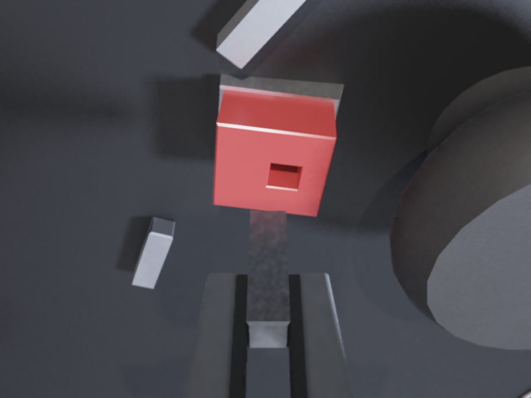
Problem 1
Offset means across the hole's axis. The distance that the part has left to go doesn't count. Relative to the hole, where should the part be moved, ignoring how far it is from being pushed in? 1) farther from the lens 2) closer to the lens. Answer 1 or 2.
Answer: 1
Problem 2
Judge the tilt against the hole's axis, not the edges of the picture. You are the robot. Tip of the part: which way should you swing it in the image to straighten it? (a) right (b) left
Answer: a
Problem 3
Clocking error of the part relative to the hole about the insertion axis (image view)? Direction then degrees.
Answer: CCW 6.4 deg
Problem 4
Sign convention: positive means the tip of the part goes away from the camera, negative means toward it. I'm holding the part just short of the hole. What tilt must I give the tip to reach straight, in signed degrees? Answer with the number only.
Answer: -3.6
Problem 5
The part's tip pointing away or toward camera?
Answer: away
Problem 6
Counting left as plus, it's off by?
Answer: 3 mm
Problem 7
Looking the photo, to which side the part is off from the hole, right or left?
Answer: Left
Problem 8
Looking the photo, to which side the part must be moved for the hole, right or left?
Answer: Right
